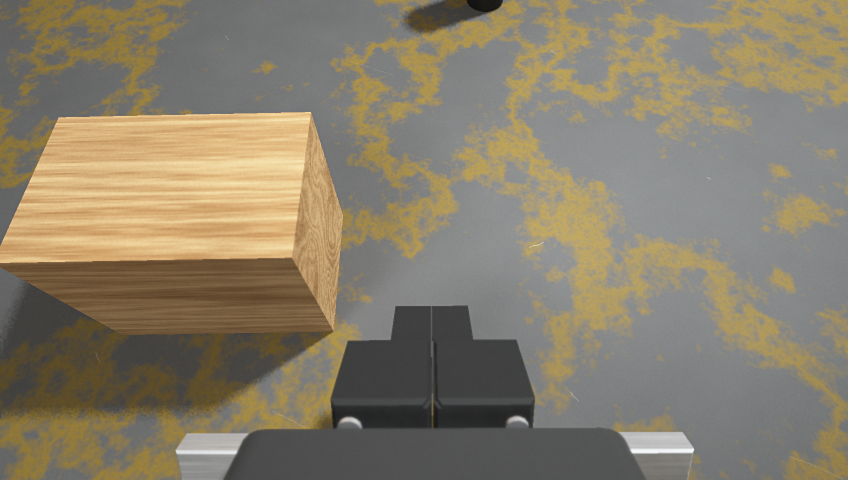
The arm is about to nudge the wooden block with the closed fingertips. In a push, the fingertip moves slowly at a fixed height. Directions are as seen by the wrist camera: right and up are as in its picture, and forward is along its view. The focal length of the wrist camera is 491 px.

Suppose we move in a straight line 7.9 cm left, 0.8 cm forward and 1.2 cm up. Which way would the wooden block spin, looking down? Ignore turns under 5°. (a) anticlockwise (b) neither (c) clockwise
b

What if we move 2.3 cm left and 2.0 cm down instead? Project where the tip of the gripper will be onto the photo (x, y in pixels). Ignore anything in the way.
(357, 401)
